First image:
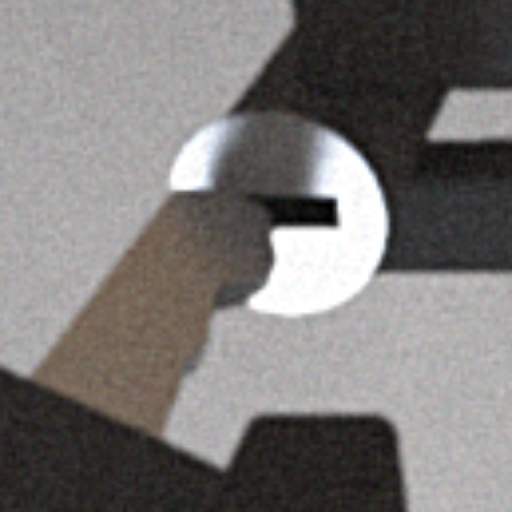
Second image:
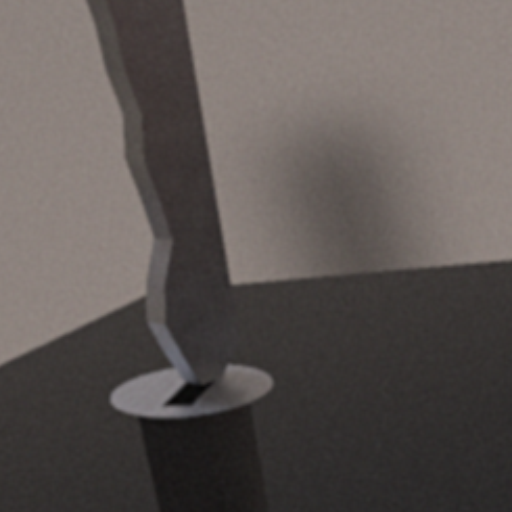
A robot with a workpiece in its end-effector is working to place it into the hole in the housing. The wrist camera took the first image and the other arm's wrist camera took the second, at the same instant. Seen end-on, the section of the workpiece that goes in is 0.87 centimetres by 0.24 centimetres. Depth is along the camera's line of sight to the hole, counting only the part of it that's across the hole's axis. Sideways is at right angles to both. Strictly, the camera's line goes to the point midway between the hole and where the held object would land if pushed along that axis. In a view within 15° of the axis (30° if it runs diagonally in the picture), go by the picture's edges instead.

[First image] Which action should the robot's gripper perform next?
Roll the workpiece 29° counterclockwise, as seen from its rear end. Shift the workpiece 3 mm right. Then push it straight in.
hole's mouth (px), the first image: [278, 214]
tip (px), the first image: [241, 212]
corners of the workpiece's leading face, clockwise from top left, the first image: [229, 189], [264, 206], [252, 234], [217, 218]
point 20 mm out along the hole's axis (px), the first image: [205, 333]
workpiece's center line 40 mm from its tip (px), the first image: [56, 484]
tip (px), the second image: [203, 379]
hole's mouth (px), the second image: [193, 389]
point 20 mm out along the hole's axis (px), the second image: [149, 168]
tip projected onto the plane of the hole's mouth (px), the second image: [203, 380]
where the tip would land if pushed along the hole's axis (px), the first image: [241, 211]
